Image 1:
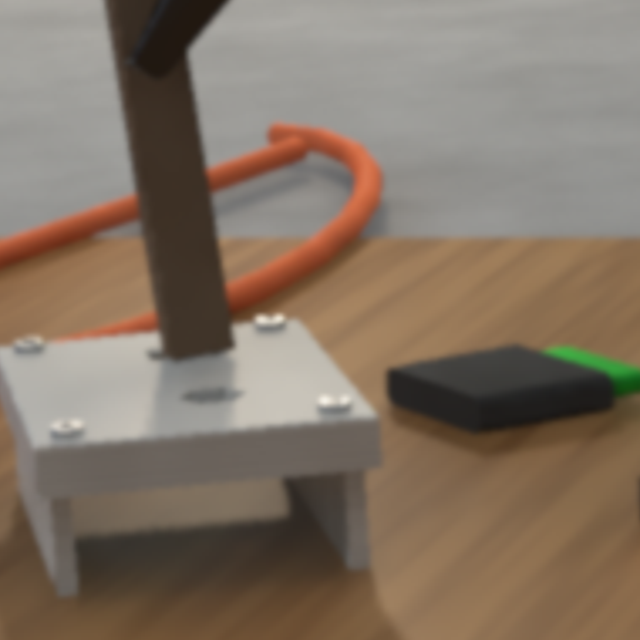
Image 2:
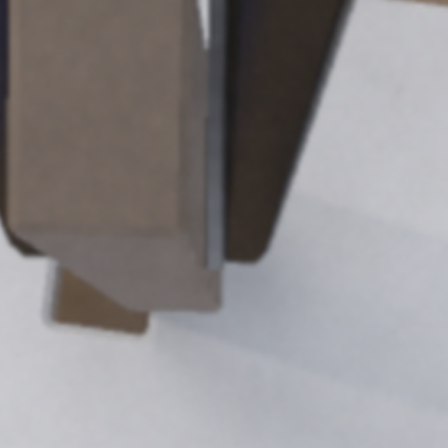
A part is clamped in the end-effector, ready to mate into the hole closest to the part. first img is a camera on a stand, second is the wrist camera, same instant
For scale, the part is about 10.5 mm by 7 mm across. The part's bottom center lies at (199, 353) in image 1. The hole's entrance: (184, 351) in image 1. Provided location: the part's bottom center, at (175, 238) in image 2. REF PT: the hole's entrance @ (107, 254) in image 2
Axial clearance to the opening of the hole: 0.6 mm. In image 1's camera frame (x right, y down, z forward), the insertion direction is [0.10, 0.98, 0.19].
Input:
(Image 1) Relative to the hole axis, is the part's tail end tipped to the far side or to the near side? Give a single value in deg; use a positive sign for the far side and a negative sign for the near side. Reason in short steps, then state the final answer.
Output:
If it were straight, the part would be seen about 77° from end-on
It's seen about 78° from end-on
Its tail end leans 78 - 77 = 1° to the far side, so its bottom points to the near side
=> +1

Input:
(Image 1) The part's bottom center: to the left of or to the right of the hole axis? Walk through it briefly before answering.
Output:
Bottom at (199, 353), hole at (184, 351)
Gap along the axis ≈ 0.6 mm
Pushed straight in, it lands at (199, 357)
Its miss has a component of 14.7 px right
Scale that way ≈ 6.36 px/mm
Offset = 14.7 / 6.36 = 2.3 mm
=> Right

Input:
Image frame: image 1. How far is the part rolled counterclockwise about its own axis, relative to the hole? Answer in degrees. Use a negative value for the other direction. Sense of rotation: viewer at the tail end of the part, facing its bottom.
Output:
+7

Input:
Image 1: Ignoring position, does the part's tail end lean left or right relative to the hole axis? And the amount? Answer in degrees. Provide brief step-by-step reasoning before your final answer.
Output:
Bottom at (199, 353)
50 mm back along its center line: (148, 44)
If it were straight, that would be at (176, 41)
The difference has a component of 28.2 px left
At about 6.48 px/mm, that's 28.2 / 6.48 = 4.4 mm
Its tail end leans asin(4.4 / 50) = 5° that way, so its bottom points right
=> 5° left

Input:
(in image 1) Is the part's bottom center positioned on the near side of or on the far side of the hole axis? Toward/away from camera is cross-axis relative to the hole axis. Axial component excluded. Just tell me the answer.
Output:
Near side
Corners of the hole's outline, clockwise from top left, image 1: (148, 350), (214, 344), (221, 353), (153, 359)
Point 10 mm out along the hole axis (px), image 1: (180, 290)
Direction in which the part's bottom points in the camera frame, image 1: [0.19, 0.97, 0.17]
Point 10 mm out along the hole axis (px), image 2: (103, 233)
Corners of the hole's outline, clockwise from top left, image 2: (68, 172), (168, 187), (147, 336), (47, 321)
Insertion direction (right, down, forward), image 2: [-0.01, -0.08, 1.00]
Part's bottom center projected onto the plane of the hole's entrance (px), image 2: (175, 239)

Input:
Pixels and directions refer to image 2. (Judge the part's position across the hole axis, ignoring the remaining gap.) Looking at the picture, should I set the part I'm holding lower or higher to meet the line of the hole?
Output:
lower

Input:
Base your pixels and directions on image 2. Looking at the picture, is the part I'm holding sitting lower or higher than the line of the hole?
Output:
higher
